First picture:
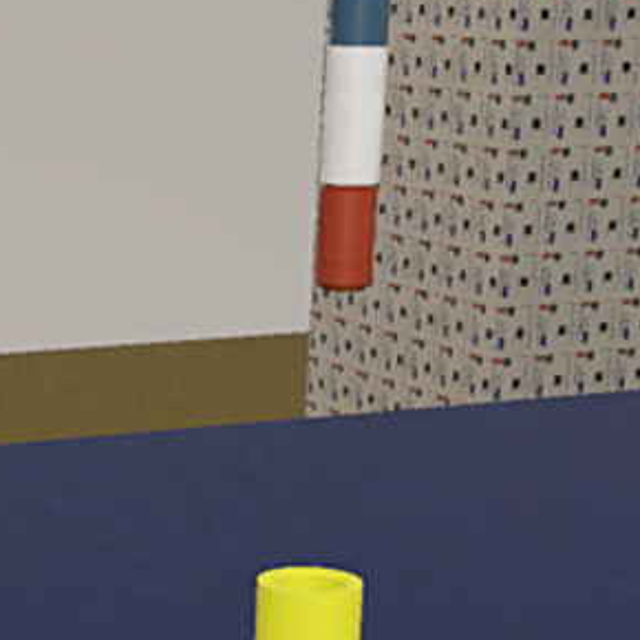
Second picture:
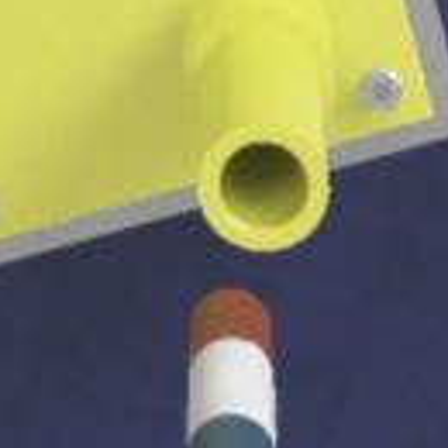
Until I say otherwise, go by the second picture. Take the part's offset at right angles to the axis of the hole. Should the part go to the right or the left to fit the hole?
It should go to the right.
